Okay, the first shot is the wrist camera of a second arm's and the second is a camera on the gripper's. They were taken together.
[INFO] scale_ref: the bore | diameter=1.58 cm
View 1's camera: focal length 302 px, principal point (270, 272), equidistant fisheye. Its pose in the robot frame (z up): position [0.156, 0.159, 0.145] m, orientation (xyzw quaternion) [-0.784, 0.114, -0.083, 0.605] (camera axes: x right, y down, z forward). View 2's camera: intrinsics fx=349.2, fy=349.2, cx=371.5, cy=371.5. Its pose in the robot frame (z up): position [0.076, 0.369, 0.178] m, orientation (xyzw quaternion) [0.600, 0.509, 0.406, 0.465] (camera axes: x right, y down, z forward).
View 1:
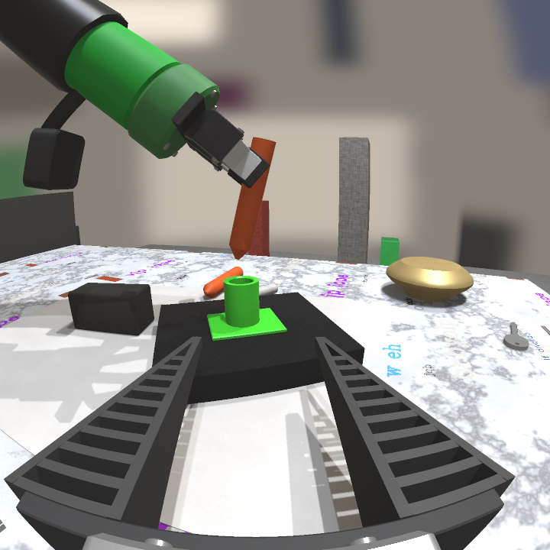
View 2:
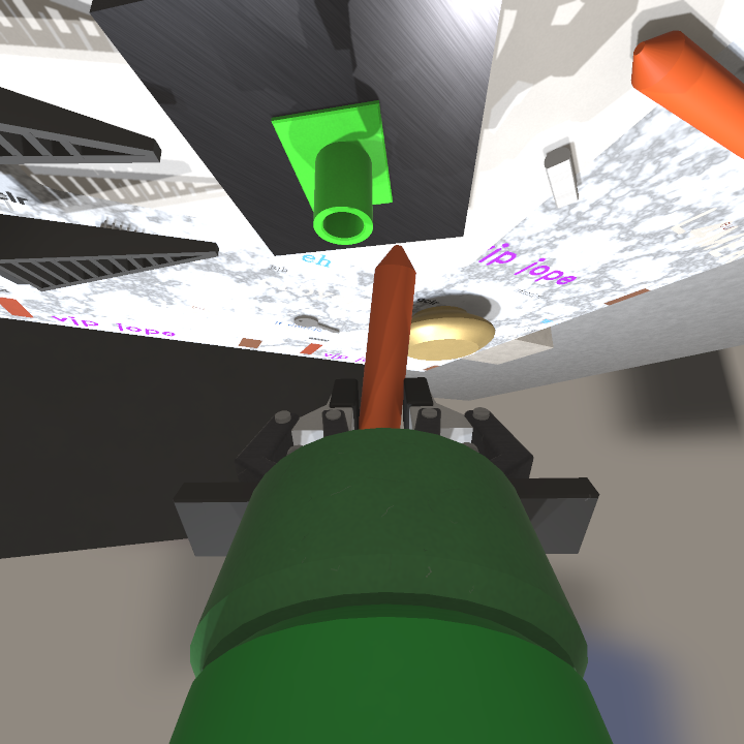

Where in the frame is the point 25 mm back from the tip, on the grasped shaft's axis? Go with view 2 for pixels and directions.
(391, 313)
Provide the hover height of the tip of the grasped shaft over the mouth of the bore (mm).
9.8
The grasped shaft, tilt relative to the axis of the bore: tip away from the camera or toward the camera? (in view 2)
Toward
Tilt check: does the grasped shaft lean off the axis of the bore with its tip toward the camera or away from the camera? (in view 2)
Toward
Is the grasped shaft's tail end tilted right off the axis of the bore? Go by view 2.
No
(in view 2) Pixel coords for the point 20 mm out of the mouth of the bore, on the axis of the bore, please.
(343, 274)
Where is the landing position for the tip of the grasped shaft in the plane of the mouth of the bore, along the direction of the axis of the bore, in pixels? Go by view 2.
(397, 223)
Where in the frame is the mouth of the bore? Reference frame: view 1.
(241, 280)
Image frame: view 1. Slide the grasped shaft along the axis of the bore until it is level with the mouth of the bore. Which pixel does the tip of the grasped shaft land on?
(237, 272)
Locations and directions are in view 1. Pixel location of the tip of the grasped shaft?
(237, 258)
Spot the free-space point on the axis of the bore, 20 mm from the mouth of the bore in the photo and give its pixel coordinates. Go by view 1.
(240, 249)
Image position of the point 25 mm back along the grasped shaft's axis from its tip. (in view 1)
(244, 224)
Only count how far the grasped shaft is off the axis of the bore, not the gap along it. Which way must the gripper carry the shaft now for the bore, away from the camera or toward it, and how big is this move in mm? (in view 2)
Away from the camera, 1.4 mm.
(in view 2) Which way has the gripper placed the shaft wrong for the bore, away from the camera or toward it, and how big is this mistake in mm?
Toward the camera, 1.4 mm.
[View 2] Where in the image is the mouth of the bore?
(343, 227)
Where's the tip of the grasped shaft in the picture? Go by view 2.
(398, 246)
